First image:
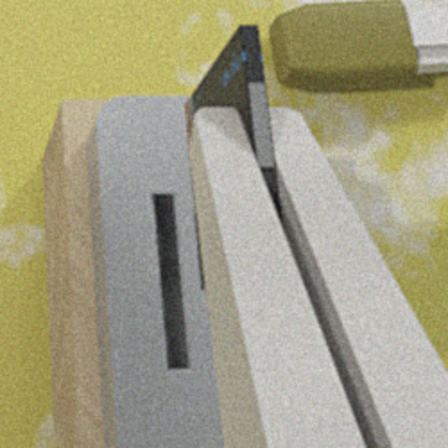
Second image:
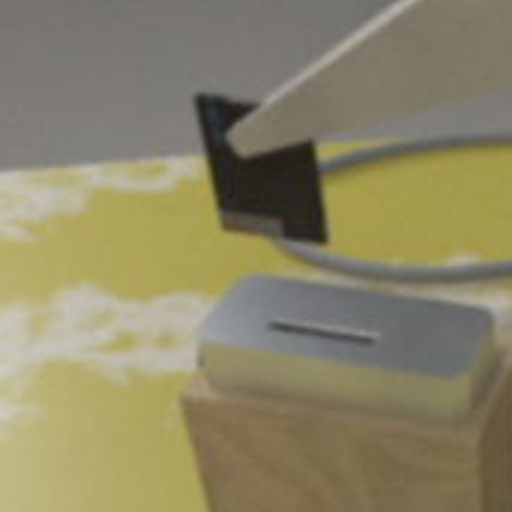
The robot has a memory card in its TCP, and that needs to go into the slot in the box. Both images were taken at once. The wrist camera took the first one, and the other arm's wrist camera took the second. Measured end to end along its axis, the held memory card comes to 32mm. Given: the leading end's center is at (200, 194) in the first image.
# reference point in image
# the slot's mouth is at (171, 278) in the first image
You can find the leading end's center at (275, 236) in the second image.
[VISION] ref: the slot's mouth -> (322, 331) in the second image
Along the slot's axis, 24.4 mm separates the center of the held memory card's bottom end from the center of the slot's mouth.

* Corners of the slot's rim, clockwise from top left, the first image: (153, 193), (173, 192), (190, 369), (168, 369)
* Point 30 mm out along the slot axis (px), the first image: (215, 244)
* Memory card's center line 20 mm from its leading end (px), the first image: (235, 158)
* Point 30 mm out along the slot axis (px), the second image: (304, 219)
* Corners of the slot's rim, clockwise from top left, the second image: (273, 319), (377, 335), (372, 343), (267, 327)
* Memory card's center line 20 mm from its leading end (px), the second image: (261, 154)
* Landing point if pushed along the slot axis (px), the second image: (292, 326)
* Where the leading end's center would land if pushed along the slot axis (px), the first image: (167, 227)
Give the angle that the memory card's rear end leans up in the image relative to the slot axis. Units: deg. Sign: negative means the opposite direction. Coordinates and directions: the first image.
0
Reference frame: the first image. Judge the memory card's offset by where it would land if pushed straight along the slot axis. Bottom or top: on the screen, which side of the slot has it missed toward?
top
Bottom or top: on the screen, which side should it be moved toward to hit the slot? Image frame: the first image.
bottom
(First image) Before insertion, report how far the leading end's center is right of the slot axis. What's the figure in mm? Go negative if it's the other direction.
0
